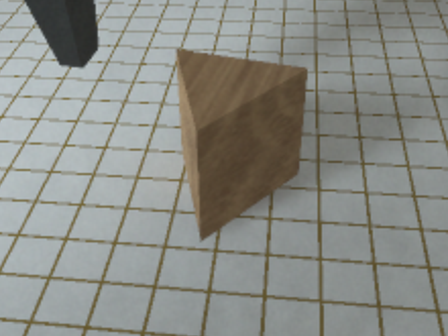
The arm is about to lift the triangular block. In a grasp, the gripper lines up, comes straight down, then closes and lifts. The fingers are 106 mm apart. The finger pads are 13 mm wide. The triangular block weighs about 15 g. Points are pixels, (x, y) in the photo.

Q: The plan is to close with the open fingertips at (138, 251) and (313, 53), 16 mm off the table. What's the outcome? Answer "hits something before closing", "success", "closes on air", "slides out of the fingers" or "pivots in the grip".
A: success
